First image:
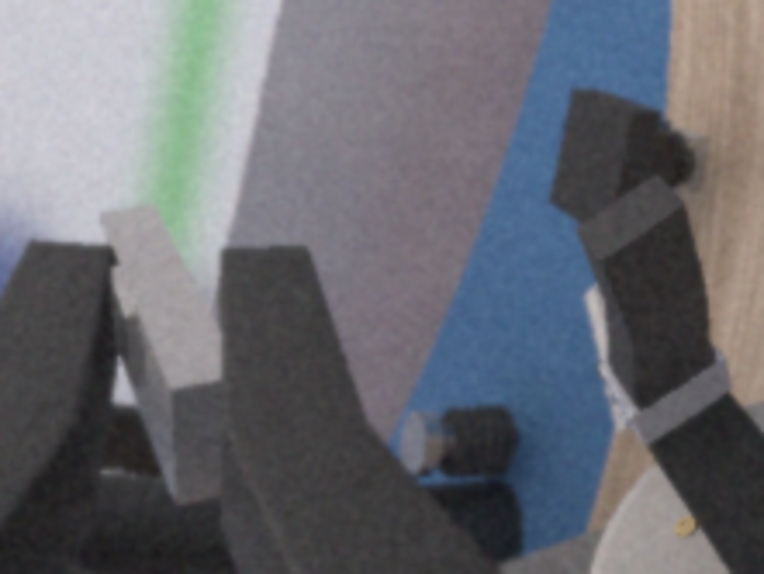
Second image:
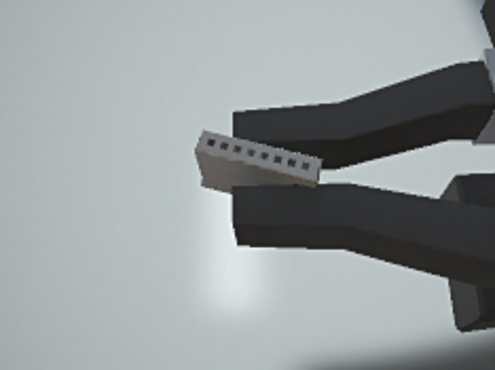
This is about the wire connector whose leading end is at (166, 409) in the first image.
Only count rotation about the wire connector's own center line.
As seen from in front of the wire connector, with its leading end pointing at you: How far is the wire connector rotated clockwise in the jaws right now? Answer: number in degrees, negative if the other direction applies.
18
